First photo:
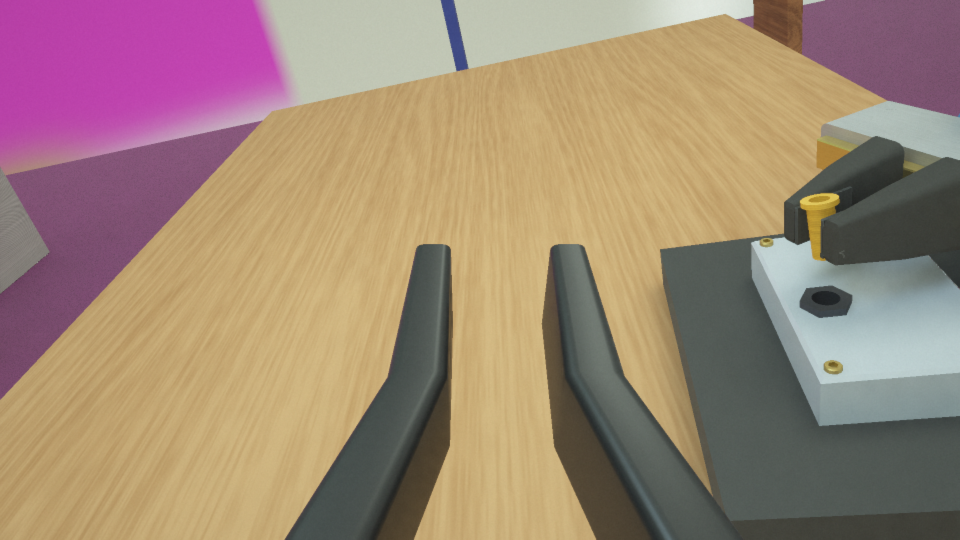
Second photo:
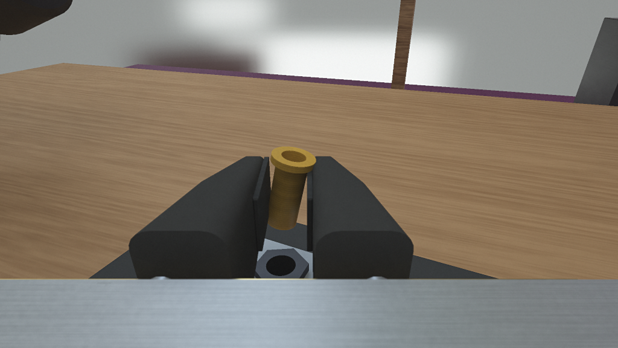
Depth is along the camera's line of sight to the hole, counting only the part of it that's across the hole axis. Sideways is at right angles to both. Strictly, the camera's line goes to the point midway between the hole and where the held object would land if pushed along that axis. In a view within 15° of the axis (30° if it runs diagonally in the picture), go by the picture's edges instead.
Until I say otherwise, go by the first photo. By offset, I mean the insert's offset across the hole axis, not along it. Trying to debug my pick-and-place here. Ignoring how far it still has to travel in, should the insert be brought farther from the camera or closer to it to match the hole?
Closer

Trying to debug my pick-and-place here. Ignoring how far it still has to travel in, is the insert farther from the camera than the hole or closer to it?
Farther

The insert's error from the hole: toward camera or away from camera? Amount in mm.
Away from camera, 0.8 mm.

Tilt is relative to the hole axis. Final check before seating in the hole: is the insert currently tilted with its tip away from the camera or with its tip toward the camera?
It is tilted with its tip 8° toward the camera.

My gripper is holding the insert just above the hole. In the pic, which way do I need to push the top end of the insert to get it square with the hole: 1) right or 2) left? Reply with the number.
1

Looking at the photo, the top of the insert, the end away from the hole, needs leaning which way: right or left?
right
